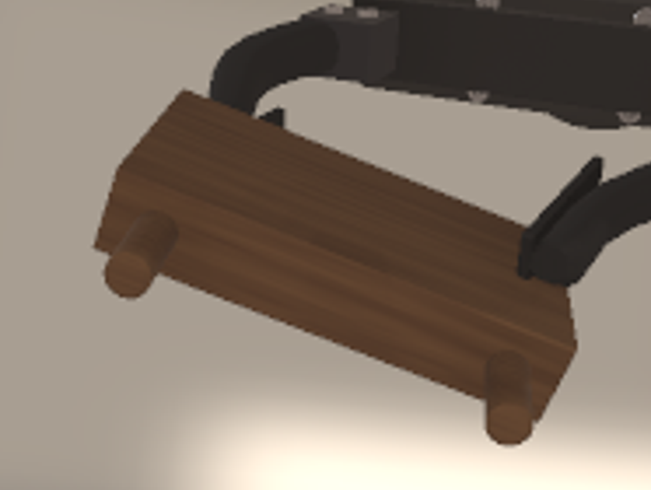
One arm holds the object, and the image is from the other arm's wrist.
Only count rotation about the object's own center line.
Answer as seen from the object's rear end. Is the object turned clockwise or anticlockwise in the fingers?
Anticlockwise
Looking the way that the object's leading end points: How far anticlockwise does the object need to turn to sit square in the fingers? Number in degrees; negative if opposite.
-18
